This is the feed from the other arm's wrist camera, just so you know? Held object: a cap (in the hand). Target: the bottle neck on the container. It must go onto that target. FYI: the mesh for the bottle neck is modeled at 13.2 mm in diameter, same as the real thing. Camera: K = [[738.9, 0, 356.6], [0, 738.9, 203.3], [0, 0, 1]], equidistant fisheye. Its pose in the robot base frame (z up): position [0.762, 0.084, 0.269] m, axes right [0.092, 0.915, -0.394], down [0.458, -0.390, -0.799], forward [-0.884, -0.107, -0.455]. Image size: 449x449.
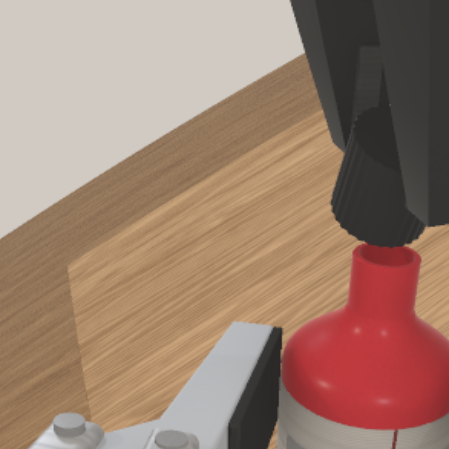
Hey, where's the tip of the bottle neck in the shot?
(387, 254)
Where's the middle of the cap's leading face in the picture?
(378, 210)
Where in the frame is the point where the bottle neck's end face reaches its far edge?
(388, 241)
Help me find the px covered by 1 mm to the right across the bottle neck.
5.3
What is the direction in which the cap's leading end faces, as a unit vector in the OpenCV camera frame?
[-0.24, 0.70, 0.68]
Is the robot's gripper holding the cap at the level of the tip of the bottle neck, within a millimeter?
no
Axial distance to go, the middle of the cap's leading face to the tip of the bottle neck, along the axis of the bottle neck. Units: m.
0.008 m
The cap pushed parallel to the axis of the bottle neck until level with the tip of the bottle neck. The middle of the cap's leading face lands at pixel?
(374, 252)
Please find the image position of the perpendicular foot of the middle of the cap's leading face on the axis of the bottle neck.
(392, 212)
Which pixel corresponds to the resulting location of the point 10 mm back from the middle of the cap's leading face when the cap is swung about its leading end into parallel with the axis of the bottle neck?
(384, 159)
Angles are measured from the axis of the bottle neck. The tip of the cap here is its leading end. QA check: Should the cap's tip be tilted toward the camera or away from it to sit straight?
The tip should be tilted 24° toward the camera.
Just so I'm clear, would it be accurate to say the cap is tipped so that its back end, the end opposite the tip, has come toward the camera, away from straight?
Yes
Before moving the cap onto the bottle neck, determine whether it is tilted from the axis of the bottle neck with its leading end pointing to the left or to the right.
left
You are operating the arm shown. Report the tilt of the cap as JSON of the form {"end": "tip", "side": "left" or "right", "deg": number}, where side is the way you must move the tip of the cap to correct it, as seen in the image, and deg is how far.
{"end": "tip", "side": "right", "deg": 10}
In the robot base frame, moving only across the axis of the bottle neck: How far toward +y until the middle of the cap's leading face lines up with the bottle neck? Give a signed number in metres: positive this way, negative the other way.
0.002
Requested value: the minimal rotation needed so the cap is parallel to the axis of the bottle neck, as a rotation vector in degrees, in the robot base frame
[6, -22, 13]
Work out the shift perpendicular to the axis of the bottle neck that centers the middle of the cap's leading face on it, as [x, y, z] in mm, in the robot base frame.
[0.6, 2.2, -1.1]
